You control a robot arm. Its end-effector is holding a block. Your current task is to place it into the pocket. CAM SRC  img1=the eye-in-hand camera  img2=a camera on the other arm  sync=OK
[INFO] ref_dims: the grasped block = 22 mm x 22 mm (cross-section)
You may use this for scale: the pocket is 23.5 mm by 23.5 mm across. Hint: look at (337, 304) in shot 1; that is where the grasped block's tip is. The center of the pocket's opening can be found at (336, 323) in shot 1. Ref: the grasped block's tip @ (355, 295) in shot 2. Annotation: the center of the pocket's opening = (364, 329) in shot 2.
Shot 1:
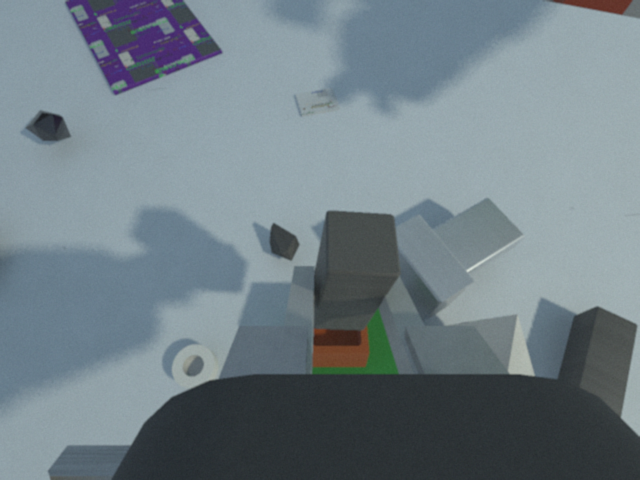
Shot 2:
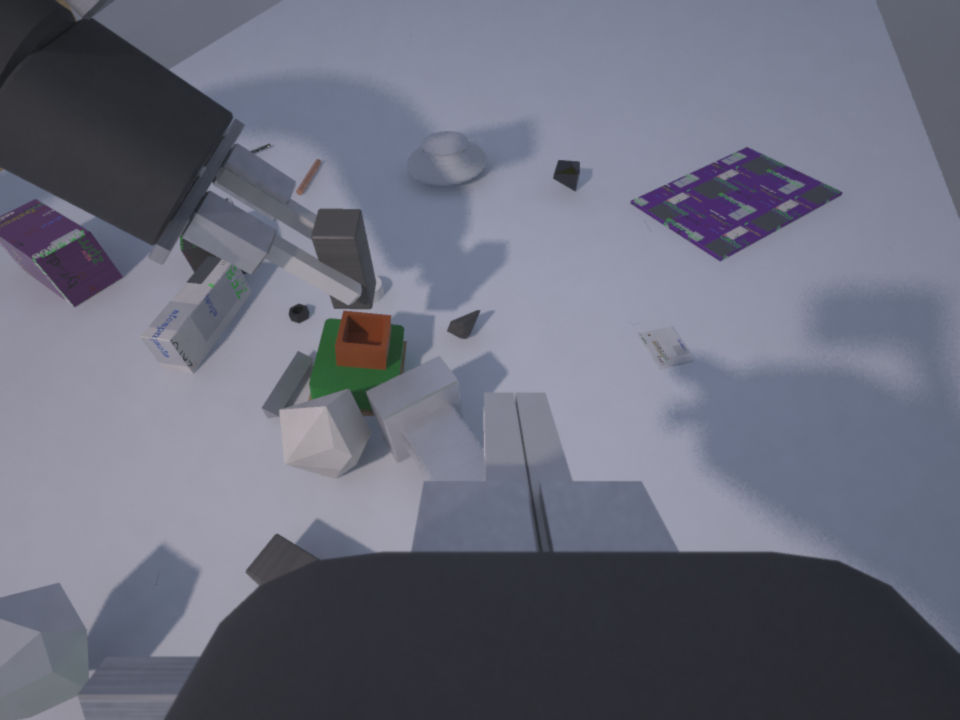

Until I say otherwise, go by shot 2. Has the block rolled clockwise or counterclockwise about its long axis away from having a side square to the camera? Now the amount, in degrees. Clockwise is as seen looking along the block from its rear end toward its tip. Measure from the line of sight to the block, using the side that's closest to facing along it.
18° clockwise
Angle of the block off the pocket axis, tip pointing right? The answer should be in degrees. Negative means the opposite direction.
9
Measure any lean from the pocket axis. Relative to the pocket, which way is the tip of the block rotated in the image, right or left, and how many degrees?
Right, 9 degrees
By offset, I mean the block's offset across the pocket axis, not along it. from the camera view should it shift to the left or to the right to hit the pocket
to the right
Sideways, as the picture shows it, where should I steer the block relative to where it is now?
Further right
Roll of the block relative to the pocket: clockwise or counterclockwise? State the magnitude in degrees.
0°
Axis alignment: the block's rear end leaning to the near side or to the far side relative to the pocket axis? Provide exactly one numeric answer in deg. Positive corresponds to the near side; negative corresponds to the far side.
4
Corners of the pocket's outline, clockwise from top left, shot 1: (312, 301), (358, 301), (361, 346), (312, 346)
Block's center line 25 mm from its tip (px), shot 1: (347, 280)
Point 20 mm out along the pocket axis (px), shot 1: (337, 303)
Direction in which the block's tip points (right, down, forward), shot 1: [-0.10, 0.51, 0.86]
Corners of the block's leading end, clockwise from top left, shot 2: (340, 282), (375, 282), (371, 309), (334, 308)
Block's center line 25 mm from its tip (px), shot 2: (347, 264)
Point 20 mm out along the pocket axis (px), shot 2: (363, 306)
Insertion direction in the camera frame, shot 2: [-0.14, 0.65, 0.74]
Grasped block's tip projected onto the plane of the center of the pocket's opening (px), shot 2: (356, 328)
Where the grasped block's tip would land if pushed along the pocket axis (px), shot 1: (335, 332)
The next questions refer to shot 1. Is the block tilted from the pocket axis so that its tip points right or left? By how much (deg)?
6° left
